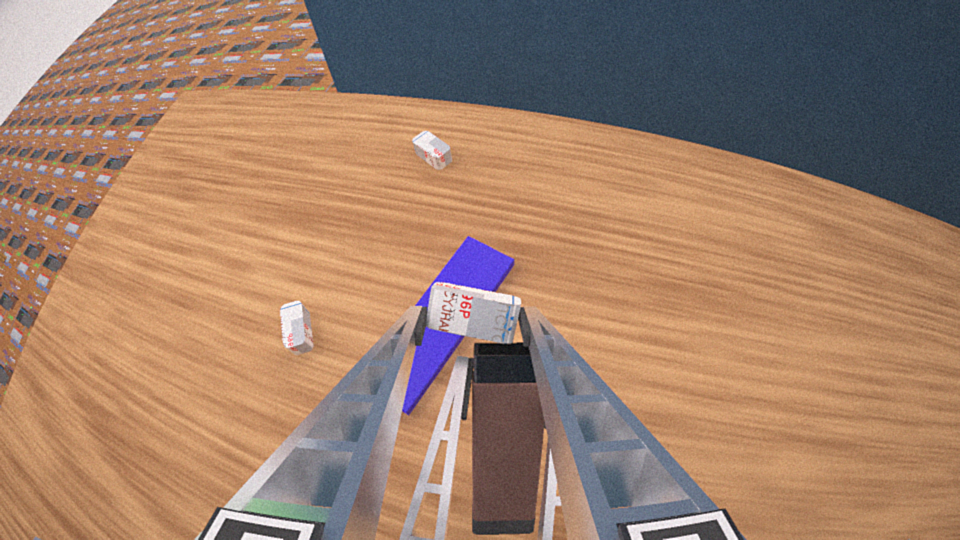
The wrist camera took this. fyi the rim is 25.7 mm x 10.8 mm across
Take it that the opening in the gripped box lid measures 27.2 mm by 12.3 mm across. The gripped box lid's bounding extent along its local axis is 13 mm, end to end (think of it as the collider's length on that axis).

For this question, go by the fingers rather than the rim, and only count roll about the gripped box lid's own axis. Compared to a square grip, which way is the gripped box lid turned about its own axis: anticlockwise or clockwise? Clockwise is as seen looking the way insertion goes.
Clockwise
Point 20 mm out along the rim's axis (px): (512,294)
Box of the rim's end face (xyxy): [473, 341, 549, 356]
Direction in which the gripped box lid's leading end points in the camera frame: [-0.18, 0.97, 0.14]
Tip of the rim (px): (510,348)
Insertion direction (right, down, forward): [-0.01, 0.96, 0.28]
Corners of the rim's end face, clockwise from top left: (473,342), (544,341), (549,355), (473,356)
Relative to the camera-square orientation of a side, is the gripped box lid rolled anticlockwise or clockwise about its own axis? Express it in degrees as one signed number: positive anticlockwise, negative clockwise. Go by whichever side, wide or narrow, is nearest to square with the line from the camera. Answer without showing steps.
-3
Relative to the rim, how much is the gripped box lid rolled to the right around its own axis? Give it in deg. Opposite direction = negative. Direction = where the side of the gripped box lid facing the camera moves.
-6
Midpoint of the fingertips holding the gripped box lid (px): (472,312)
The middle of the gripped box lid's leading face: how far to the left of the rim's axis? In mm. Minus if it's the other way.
14.1
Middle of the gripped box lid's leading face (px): (470,331)
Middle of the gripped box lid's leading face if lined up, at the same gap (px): (511,331)
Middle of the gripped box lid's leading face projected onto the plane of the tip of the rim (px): (470,348)
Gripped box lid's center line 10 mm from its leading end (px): (475,302)
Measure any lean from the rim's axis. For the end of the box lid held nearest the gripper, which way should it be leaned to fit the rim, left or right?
left
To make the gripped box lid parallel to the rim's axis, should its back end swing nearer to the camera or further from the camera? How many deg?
9° nearer
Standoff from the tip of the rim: 6.8 mm
